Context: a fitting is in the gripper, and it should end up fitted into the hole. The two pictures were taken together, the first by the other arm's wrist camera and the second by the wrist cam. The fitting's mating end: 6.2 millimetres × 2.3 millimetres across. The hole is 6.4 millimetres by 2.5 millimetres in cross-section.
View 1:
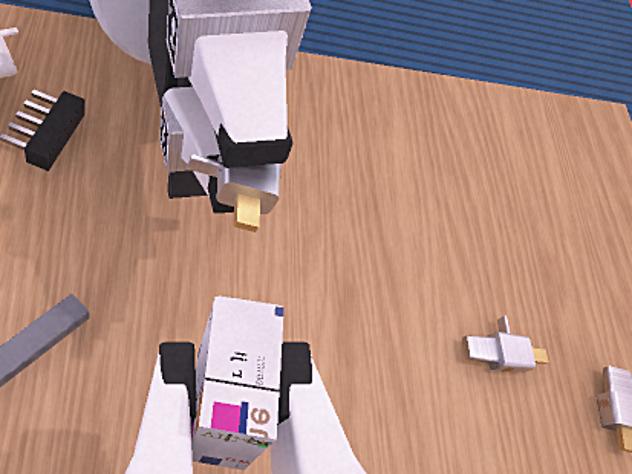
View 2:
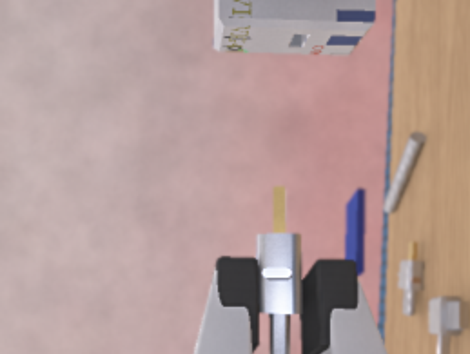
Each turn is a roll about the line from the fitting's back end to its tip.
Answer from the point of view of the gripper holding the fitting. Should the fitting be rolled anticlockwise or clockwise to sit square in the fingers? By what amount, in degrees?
clockwise, 12°
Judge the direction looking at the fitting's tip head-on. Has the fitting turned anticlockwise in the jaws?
no
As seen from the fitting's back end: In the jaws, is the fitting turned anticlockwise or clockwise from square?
anticlockwise
